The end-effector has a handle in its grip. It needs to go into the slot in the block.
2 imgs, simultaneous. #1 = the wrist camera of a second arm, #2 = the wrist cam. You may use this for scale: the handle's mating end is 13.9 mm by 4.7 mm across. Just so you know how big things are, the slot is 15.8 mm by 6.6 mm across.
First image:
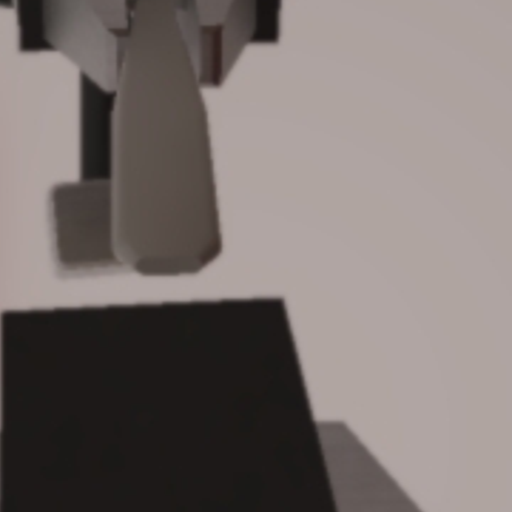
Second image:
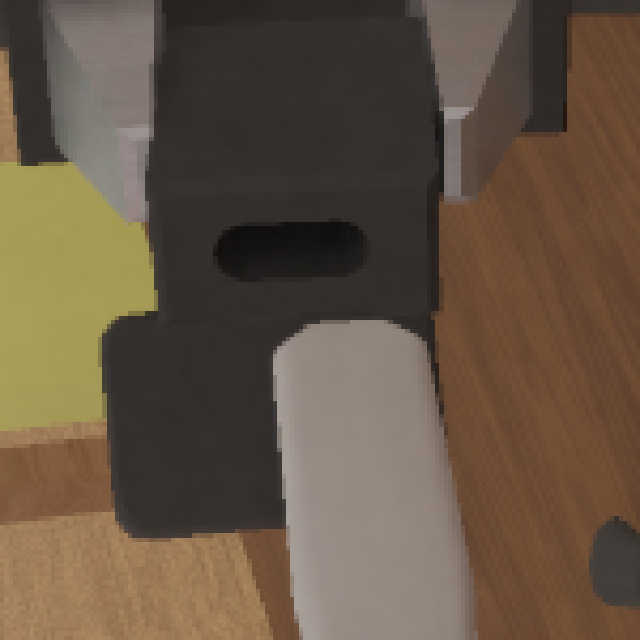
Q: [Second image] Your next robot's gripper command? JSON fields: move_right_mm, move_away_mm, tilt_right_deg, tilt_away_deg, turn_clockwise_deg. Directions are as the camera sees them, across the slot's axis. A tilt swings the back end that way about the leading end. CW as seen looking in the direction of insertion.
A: {"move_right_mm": -5.2, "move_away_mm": 4.4, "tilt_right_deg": -3, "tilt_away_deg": 0, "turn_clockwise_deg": 0}

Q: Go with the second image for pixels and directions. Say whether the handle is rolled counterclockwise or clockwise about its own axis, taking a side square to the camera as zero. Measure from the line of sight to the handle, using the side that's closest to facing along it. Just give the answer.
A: Clockwise
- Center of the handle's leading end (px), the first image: (168, 266)
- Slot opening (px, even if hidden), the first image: (139, 362)
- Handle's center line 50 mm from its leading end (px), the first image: (158, 79)
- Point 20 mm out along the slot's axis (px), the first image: (127, 257)
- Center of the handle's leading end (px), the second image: (347, 334)
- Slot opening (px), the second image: (291, 251)
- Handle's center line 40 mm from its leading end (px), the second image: (386, 607)
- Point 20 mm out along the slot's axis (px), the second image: (291, 354)
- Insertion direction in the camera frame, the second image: [-0.06, -0.67, 0.74]
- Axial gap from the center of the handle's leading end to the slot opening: 24 mm
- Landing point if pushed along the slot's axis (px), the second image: (343, 211)
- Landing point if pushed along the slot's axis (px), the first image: (187, 389)
